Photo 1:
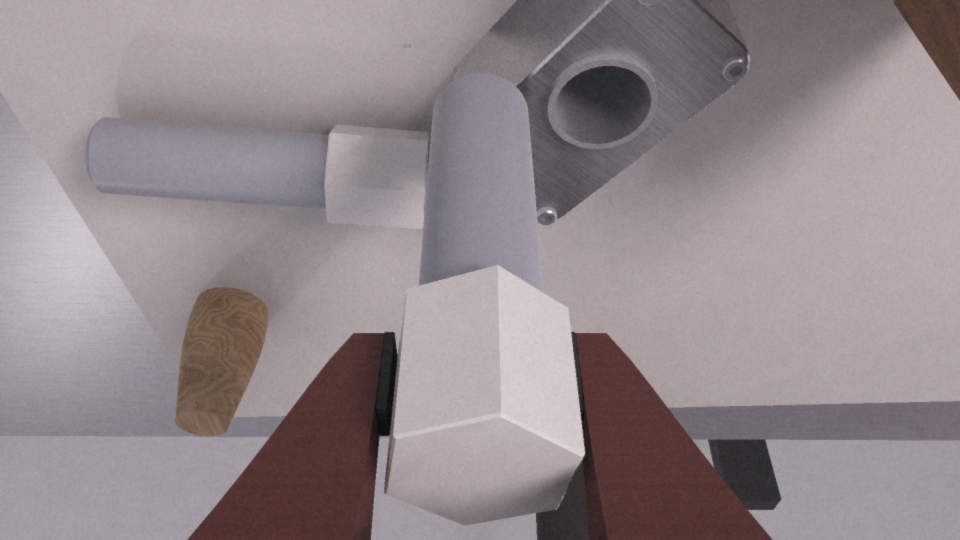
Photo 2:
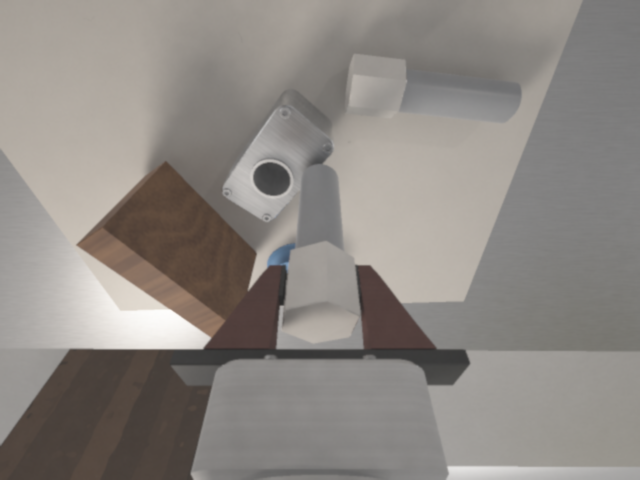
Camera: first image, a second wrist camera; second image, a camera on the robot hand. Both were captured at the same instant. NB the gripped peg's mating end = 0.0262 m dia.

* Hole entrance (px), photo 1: (602, 106)
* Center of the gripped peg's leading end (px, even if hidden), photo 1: (480, 112)
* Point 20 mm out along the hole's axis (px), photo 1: (610, 154)
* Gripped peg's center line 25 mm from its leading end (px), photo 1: (480, 166)
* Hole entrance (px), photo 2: (271, 179)
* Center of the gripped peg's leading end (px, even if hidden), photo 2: (319, 179)
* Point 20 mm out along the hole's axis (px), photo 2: (268, 194)
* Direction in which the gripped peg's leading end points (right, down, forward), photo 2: [0.00, -0.70, 0.72]
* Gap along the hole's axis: 1.2 mm
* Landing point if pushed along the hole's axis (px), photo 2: (319, 178)
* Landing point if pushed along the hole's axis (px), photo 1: (480, 109)
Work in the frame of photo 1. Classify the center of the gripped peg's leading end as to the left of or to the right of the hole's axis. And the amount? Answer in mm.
33.5 mm left
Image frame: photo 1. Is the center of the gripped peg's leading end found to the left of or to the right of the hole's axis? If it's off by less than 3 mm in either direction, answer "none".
Left
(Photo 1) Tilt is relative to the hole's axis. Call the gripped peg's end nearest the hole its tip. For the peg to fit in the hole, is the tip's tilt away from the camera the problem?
Yes
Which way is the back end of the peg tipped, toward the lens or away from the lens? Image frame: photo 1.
Toward the lens
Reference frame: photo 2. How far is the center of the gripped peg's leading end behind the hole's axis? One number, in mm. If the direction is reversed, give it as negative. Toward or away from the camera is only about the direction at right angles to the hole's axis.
-6.6
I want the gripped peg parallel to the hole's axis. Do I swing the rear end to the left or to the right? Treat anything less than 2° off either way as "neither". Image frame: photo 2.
neither
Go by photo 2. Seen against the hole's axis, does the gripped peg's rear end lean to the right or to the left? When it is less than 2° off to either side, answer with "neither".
neither
